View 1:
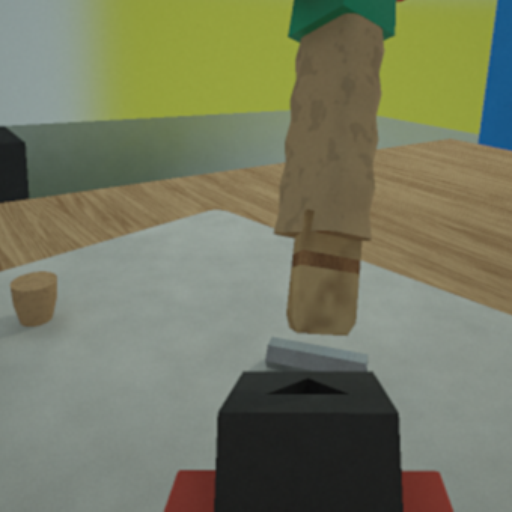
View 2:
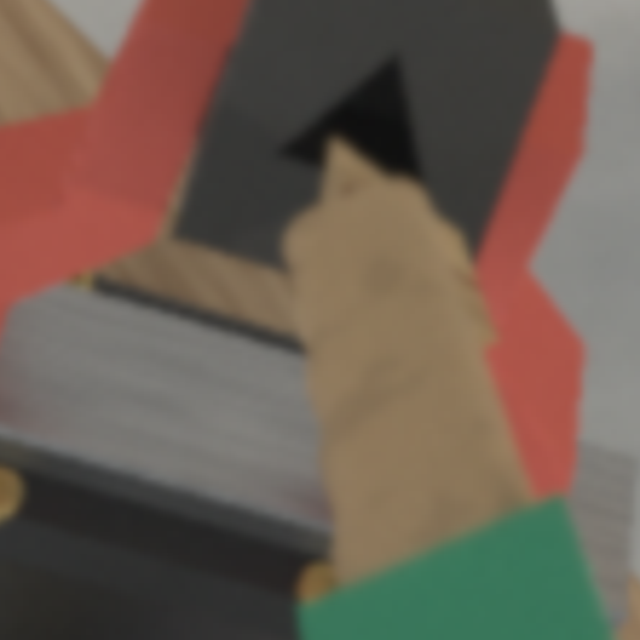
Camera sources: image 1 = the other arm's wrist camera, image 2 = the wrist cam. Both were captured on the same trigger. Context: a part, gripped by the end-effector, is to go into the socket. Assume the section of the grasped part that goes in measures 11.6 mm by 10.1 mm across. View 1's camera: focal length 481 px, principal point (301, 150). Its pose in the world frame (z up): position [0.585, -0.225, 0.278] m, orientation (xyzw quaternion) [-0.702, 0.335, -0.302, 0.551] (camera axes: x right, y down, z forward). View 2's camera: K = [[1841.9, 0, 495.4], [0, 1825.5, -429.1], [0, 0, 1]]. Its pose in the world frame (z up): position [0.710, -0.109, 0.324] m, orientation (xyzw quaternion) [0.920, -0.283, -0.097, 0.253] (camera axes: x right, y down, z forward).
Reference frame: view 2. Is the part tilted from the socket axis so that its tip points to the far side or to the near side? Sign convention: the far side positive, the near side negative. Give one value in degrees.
1
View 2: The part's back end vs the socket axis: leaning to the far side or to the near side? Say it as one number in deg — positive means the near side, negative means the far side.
1
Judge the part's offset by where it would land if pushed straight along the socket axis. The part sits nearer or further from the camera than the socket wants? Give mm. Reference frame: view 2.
Further, 2 mm.
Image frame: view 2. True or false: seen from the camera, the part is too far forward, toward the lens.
False
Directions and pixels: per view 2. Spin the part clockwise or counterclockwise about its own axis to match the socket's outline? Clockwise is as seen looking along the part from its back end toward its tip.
Clockwise
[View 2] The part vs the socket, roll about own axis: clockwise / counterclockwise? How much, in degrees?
Counterclockwise, 39°
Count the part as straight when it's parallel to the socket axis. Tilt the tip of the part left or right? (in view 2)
Right
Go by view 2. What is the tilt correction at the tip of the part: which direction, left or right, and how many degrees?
Right, 7°
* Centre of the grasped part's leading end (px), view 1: (311, 332)
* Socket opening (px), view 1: (308, 388)
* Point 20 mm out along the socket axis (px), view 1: (307, 250)
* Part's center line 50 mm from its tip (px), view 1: (340, 33)
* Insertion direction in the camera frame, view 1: [0.00, 0.97, -0.24]
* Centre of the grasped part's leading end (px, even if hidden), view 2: (362, 212)
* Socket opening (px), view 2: (366, 136)
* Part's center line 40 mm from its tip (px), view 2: (452, 559)
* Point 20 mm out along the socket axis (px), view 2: (363, 263)
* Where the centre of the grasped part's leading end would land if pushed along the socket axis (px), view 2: (363, 163)
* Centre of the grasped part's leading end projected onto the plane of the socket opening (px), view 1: (311, 392)
